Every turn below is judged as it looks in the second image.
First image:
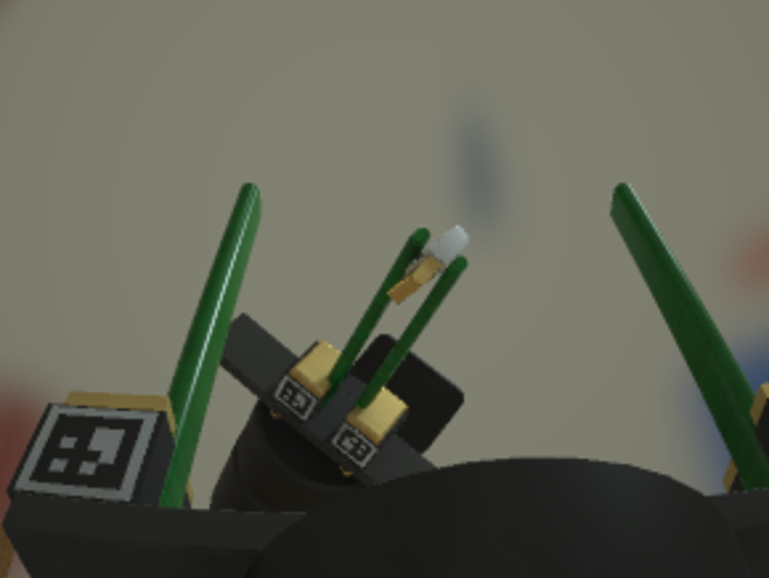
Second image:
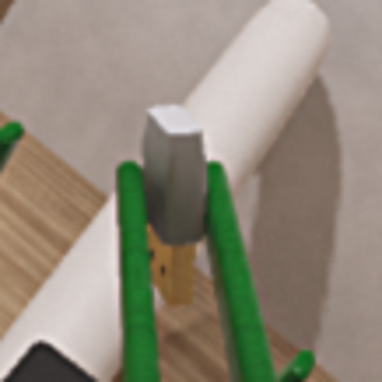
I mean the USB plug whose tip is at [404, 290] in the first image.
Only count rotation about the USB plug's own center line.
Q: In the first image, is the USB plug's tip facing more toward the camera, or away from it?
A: toward

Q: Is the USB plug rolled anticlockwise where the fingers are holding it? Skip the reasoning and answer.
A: yes

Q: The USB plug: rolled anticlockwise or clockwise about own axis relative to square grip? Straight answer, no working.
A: anticlockwise
